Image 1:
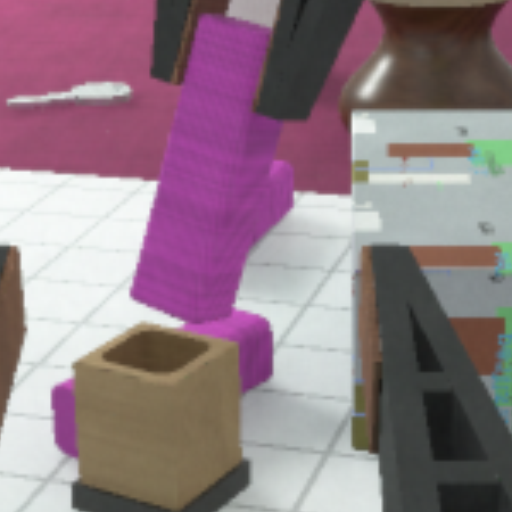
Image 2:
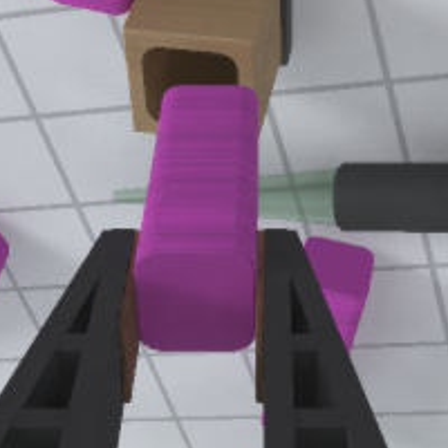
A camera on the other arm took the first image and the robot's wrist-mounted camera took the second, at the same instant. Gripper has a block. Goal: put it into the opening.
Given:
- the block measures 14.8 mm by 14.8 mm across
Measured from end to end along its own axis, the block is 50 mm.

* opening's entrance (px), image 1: (156, 351)
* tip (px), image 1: (180, 307)
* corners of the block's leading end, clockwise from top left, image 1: (122, 296), (167, 288), (236, 317), (193, 326)
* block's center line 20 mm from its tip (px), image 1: (209, 196)
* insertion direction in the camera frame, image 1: [0.02, 0.94, 0.34]
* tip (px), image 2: (211, 128)
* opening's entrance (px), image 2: (191, 89)
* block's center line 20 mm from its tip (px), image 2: (206, 188)
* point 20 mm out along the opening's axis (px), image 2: (162, 170)
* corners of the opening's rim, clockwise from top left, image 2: (139, 45), (237, 54), (240, 132), (147, 122)
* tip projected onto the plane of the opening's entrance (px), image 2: (223, 91)
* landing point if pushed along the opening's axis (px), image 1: (182, 356)

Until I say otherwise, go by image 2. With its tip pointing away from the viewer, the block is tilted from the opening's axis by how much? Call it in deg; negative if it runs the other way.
16.8

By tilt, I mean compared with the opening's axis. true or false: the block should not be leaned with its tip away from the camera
true

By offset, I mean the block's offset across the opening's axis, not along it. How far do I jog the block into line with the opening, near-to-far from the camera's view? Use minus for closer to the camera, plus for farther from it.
+1.8 mm

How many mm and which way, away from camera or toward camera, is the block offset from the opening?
1.8 mm toward the camera.

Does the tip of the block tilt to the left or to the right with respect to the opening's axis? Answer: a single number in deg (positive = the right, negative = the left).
-5.1

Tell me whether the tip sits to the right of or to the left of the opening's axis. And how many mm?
5.0 mm right

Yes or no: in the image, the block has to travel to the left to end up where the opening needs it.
Yes
